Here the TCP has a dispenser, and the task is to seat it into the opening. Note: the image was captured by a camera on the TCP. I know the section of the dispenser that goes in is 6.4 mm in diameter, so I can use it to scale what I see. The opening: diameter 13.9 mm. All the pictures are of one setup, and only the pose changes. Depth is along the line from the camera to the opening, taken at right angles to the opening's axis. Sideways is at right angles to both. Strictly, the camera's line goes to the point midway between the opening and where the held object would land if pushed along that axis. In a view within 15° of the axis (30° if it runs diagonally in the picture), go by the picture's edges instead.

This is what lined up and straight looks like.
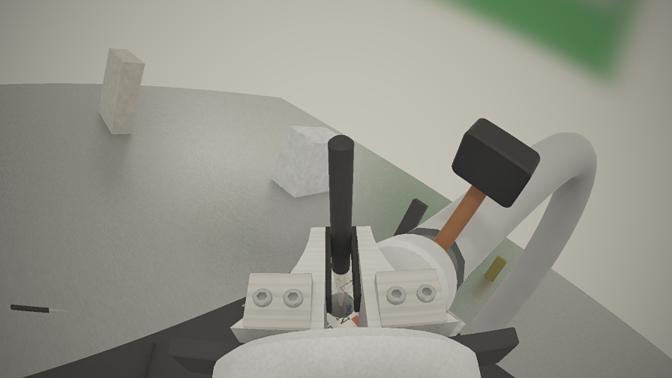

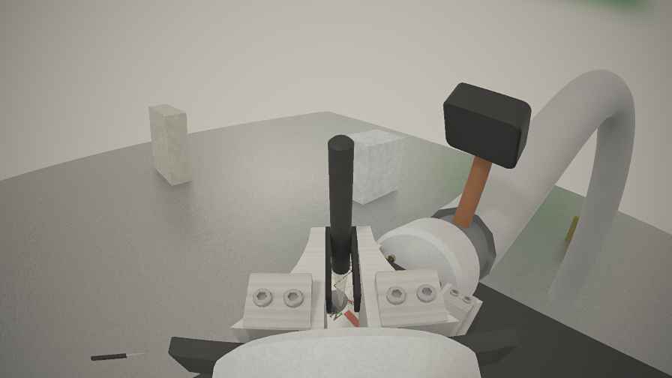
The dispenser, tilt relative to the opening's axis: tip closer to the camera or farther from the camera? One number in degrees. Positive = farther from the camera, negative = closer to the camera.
10
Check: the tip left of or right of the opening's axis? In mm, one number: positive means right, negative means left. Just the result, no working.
1.9
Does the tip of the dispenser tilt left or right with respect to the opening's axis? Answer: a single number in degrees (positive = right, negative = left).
-15
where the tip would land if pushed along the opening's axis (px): [342, 307]
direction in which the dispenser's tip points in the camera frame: [0.01, 0.74, 0.67]
